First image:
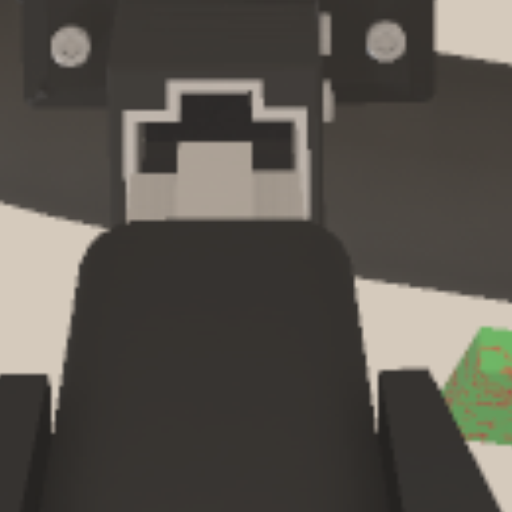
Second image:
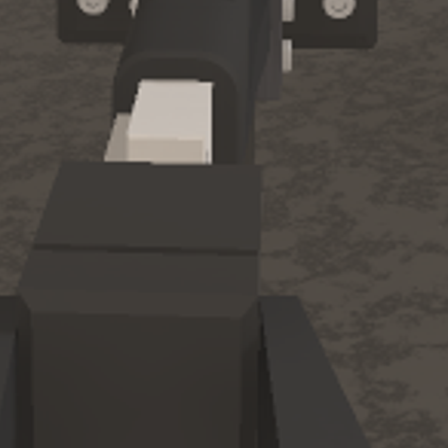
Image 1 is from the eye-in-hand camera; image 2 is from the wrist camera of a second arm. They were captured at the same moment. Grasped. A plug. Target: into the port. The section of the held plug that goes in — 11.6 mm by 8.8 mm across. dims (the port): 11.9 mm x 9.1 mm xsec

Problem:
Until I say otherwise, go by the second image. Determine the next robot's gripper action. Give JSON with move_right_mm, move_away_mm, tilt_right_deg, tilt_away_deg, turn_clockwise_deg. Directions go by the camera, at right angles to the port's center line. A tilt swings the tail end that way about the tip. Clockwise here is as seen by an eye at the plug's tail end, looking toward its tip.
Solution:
{"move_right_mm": 0.4, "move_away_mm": -0.1, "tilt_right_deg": 0, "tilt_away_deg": 0, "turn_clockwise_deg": 0}
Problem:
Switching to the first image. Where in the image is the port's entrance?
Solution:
[216, 164]
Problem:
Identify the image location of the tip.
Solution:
[216, 216]
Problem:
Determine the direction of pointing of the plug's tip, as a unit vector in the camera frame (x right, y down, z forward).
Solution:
[0.01, -0.21, 0.98]
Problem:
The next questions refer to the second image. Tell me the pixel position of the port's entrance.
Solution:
[161, 256]
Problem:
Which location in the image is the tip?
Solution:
[165, 201]
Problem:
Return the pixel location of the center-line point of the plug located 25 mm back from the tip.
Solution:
[182, 104]
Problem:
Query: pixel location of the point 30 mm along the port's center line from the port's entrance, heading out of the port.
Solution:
[183, 125]
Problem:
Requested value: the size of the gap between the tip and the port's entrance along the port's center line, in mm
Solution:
11.3
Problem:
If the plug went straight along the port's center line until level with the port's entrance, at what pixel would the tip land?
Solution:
[156, 257]
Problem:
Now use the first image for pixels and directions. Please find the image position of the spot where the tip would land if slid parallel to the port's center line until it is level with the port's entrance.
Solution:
[217, 158]
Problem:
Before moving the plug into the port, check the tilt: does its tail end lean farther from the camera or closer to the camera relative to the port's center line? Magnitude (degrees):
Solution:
0°
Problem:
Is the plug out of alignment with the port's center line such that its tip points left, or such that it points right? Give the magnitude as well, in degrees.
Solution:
0°
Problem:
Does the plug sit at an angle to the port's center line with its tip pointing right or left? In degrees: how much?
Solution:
0°
